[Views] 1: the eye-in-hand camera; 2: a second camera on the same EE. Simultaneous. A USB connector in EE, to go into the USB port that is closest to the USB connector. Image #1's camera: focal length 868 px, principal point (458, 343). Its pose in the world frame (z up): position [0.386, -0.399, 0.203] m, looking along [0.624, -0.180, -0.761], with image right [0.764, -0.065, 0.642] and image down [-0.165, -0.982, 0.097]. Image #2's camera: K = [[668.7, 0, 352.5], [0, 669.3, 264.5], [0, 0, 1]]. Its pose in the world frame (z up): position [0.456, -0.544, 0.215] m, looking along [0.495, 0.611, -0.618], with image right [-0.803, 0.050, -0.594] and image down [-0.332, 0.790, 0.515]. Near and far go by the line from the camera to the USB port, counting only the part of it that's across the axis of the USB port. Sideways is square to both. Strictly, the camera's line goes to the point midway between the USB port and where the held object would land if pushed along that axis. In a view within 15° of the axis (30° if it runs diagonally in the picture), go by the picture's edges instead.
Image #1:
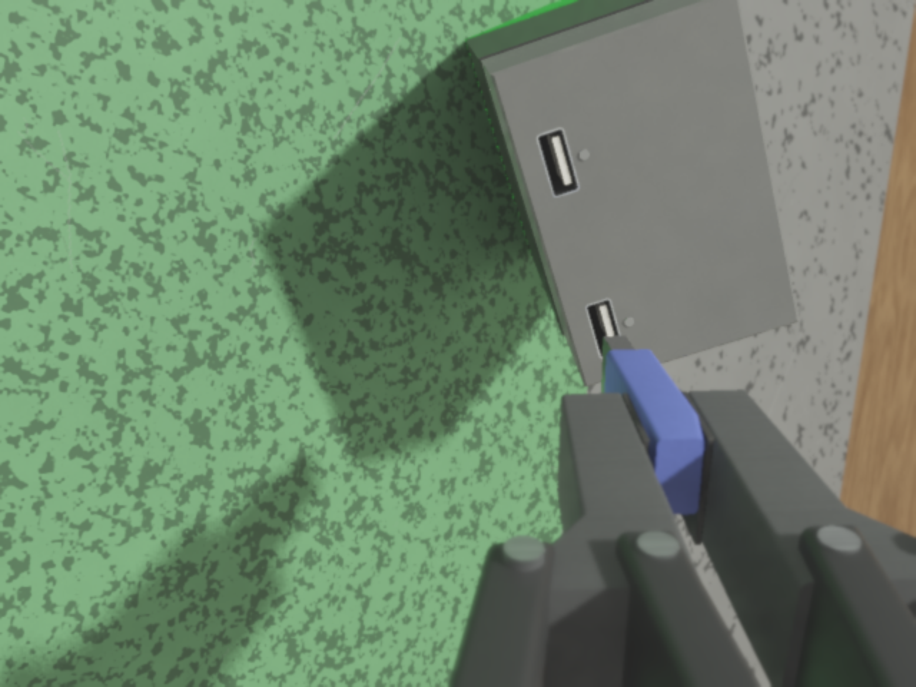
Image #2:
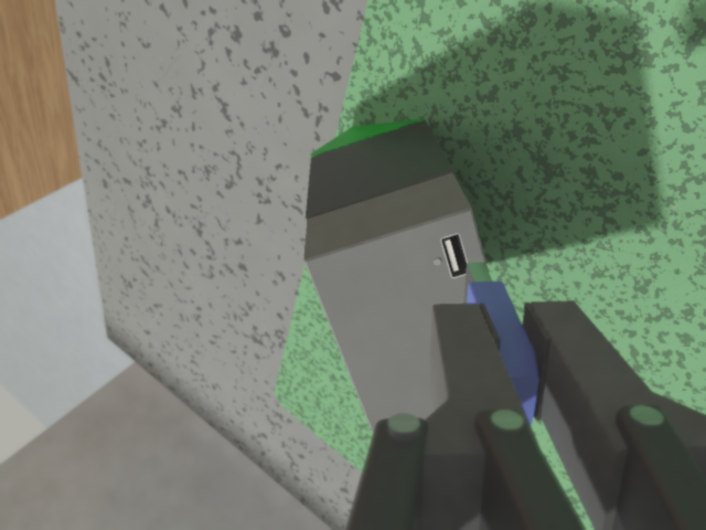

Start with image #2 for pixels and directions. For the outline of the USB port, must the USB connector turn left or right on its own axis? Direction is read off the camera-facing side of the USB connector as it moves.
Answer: Left
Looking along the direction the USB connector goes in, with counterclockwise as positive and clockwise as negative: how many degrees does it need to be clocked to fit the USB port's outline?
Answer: 17°
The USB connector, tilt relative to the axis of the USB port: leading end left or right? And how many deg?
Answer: Right, 1°
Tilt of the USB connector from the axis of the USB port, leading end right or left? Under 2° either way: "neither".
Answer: neither
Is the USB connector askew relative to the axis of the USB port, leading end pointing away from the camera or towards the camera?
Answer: Towards
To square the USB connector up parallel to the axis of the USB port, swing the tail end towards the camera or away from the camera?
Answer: Towards
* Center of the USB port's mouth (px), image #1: (605, 328)
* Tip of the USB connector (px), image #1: (613, 364)
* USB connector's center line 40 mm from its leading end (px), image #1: (667, 458)
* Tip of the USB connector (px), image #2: (473, 282)
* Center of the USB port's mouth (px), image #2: (455, 256)
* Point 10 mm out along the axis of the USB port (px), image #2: (461, 271)
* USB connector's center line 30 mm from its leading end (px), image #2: (500, 353)
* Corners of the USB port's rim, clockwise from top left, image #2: (441, 239), (458, 233), (469, 272), (452, 277)
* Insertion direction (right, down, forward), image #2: [-0.03, -0.43, 0.90]
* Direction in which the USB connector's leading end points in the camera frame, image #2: [-0.03, -0.48, 0.88]
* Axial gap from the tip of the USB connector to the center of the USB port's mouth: 17 mm
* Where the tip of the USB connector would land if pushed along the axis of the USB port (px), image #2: (461, 254)
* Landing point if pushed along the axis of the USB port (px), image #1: (597, 331)
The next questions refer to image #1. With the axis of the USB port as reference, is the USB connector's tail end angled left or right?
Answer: Right
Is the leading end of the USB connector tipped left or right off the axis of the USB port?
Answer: Left
